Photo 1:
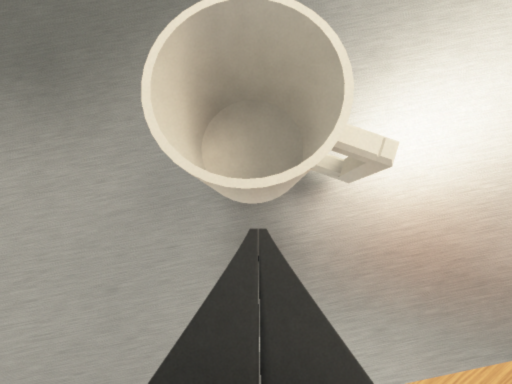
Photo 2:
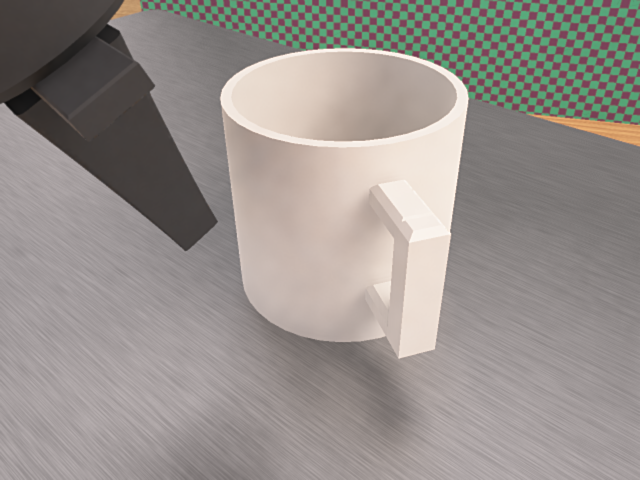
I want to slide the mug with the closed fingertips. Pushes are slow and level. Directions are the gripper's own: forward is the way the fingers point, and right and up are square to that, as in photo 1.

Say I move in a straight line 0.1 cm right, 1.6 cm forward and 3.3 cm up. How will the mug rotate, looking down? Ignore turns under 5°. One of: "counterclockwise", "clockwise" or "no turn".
no turn

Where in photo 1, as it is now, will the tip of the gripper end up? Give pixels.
(259, 165)

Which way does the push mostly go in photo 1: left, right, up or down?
up
